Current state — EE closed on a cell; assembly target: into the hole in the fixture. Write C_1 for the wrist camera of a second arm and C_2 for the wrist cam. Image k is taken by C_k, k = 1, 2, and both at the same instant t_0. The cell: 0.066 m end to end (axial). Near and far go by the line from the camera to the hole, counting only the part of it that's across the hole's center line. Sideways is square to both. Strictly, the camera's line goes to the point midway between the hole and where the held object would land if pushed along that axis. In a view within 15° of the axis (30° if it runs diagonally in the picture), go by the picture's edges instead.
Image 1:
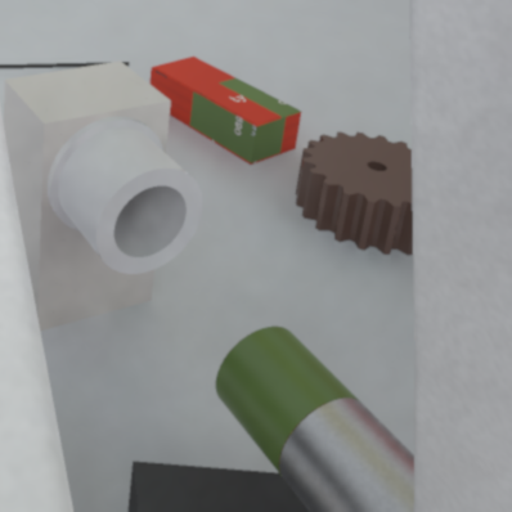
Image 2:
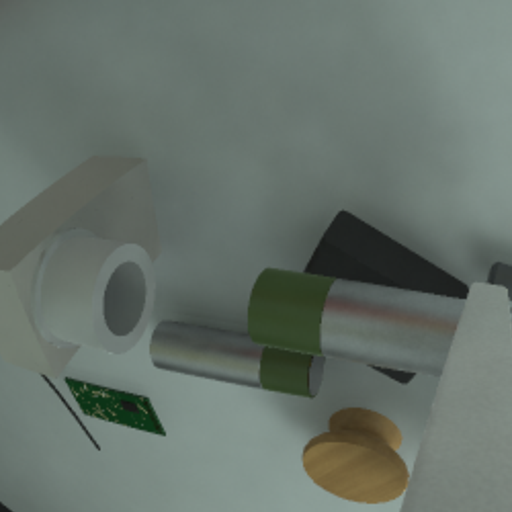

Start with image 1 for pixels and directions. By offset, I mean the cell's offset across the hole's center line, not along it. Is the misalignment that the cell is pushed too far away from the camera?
Yes
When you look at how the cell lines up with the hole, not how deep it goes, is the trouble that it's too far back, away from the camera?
Yes
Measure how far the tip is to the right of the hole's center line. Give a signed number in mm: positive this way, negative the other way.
-3.9
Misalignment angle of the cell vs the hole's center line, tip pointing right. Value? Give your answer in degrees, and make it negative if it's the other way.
0
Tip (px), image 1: (255, 365)
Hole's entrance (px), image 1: (150, 222)
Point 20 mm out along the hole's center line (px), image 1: (202, 277)
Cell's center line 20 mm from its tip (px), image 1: (333, 452)
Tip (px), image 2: (262, 305)
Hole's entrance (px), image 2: (125, 298)
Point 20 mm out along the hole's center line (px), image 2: (187, 310)
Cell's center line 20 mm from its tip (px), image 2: (340, 319)
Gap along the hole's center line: 38.2 mm
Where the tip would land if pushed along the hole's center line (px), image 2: (138, 283)
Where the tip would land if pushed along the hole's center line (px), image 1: (148, 245)
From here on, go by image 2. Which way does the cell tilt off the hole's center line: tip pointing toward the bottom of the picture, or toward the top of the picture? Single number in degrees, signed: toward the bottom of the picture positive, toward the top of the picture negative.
0
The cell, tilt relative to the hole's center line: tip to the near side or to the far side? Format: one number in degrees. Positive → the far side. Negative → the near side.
0
